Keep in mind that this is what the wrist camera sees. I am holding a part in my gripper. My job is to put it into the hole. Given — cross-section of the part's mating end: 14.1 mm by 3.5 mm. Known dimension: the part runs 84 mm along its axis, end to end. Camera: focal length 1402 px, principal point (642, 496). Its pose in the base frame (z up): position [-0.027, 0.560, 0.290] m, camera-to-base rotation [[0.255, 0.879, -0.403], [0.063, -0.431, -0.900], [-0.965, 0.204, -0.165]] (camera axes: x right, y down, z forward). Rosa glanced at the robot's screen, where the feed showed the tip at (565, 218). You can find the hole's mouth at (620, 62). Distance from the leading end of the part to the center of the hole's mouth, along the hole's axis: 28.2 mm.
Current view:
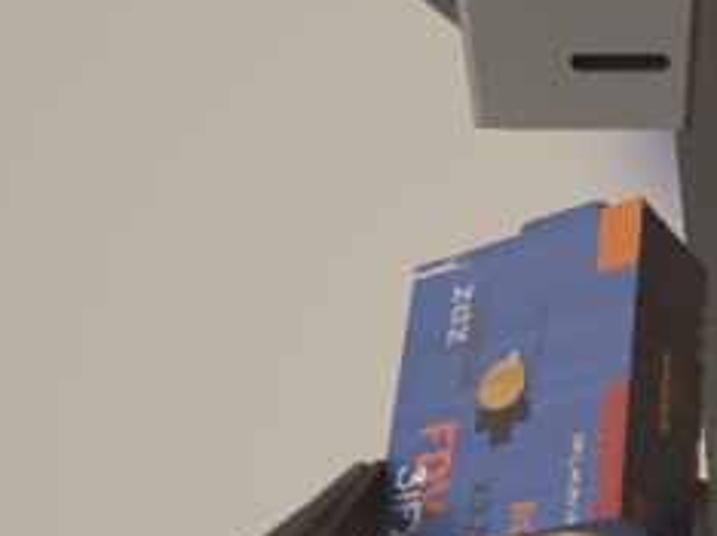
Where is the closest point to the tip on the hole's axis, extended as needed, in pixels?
(620, 223)
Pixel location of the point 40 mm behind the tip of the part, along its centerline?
(539, 486)
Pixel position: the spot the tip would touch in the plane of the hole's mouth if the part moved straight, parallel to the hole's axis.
(569, 57)
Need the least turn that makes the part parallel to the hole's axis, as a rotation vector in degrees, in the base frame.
[0, 4, 0]
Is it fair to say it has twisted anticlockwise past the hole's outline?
Yes
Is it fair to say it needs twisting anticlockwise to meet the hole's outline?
No
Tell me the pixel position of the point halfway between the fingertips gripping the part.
(540, 499)
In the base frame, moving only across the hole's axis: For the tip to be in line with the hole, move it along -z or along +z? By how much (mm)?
-z, 7 mm
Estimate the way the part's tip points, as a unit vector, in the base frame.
[-0.95, 0.00, -0.31]
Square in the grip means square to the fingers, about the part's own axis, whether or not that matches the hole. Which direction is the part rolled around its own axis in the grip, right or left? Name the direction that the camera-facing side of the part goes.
Left
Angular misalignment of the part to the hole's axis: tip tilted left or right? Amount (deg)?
Right, 4°
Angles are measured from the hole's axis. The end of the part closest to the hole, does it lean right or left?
It leans right.
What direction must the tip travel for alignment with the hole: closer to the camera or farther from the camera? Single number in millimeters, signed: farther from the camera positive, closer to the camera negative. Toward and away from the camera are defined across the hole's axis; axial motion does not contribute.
1
